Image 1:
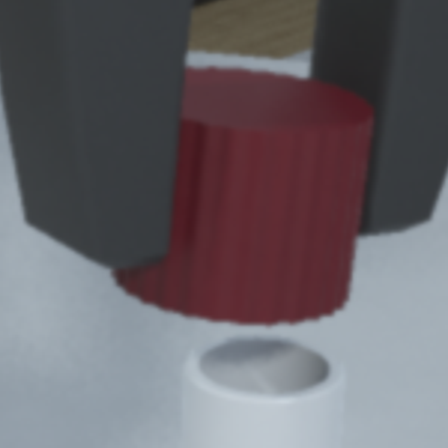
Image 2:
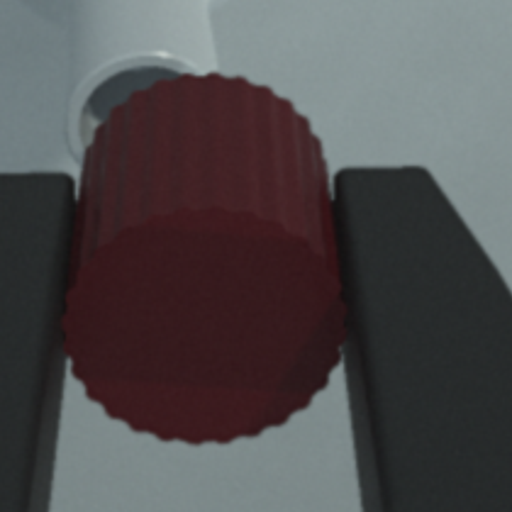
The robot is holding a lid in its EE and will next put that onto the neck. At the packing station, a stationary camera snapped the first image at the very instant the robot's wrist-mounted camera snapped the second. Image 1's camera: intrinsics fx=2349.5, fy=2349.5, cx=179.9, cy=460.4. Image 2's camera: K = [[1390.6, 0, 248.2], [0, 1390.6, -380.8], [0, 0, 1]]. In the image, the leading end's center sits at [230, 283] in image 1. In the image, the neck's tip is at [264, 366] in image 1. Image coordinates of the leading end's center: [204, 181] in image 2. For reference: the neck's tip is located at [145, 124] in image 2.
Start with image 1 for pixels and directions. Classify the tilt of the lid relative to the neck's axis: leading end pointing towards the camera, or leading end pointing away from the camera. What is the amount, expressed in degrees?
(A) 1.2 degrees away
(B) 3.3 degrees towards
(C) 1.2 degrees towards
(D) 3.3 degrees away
B
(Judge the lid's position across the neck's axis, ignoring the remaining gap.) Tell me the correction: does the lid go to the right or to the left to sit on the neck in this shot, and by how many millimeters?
To the right, 3.3 millimeters
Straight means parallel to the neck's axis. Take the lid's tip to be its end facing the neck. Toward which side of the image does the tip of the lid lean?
Left
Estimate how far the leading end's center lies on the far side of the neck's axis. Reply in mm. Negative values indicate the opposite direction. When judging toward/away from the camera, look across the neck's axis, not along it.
-3.0
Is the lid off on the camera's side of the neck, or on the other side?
the camera's side
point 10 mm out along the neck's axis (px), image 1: [269, 260]
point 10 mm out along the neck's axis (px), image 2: [151, 197]
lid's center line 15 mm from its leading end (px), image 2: [204, 315]
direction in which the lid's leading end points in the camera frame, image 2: [-0.03, -0.26, 0.97]
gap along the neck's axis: 8.9 mm
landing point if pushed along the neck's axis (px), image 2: [195, 117]
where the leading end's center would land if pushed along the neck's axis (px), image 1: [226, 378]
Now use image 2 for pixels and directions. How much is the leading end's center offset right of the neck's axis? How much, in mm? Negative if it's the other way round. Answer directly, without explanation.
+4.5
